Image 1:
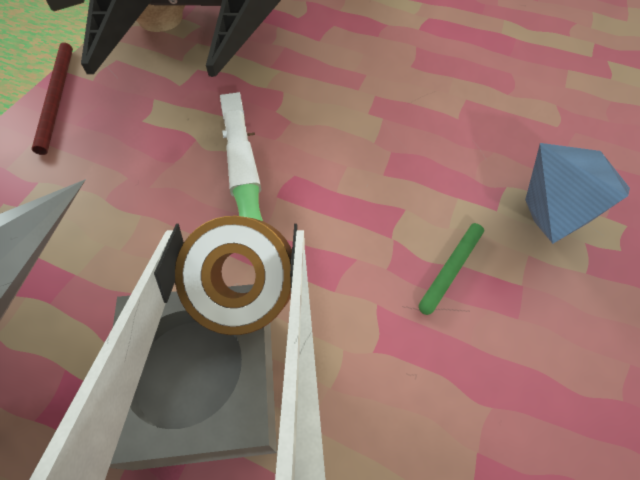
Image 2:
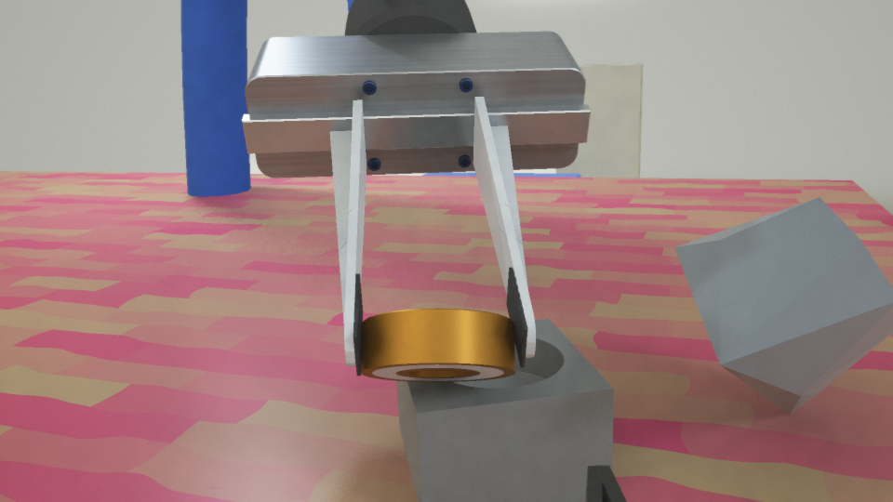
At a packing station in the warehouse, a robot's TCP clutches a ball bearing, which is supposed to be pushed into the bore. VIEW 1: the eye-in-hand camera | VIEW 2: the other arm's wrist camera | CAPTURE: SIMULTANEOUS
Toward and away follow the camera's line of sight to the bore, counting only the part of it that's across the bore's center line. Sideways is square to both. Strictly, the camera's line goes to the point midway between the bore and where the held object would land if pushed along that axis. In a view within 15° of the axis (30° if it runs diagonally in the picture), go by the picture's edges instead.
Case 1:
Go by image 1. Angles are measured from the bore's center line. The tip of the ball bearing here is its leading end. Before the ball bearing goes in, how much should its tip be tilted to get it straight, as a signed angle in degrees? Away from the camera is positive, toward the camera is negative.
-25°
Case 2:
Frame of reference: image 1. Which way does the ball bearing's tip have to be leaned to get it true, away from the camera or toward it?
Toward
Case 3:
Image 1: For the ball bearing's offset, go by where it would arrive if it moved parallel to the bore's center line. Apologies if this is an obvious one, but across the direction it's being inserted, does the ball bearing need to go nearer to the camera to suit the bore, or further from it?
nearer
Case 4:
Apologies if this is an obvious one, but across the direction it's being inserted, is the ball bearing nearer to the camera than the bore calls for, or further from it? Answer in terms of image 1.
further
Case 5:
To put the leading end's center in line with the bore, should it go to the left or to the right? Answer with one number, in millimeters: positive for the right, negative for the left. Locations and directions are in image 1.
-31.3
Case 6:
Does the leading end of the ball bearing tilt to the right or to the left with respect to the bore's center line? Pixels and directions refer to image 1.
right
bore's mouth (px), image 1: (182, 365)
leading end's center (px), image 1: (242, 272)
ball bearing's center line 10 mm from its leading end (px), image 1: (234, 275)
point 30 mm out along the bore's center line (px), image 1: (152, 336)
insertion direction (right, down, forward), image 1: [-0.02, 0.51, 0.86]
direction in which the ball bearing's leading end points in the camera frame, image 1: [0.05, -0.02, 1.00]
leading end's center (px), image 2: (438, 373)
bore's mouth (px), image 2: (496, 358)
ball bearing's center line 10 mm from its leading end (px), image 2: (438, 332)
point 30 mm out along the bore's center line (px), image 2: (493, 257)
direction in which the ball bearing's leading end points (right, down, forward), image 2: [0.00, 0.96, -0.29]
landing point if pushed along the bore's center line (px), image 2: (440, 410)
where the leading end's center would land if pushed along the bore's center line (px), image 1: (246, 284)
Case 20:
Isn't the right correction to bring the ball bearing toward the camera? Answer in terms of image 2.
No
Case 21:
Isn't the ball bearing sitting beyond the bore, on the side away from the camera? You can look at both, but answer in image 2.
No
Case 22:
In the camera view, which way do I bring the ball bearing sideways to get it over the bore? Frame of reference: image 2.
To the right
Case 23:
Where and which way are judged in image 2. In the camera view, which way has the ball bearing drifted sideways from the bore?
To the left
